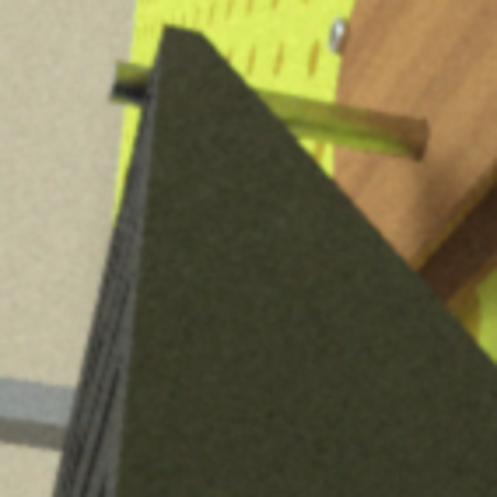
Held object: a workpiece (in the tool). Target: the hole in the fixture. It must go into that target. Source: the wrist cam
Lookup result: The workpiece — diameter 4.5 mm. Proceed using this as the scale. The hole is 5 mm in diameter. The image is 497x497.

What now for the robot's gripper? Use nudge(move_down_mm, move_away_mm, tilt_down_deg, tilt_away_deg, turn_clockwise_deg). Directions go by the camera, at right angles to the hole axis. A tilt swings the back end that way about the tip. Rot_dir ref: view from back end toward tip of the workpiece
nudge(0.0, 0.1, 0, 0, 0)
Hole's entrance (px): (420, 140)
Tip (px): (419, 140)
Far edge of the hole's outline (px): (412, 139)
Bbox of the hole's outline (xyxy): [412, 117, 428, 163]
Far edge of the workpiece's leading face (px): (412, 138)
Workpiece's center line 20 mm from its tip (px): (242, 106)
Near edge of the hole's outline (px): (427, 141)
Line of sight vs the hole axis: 71°
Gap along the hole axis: 0.2 mm
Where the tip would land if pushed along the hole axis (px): (420, 140)
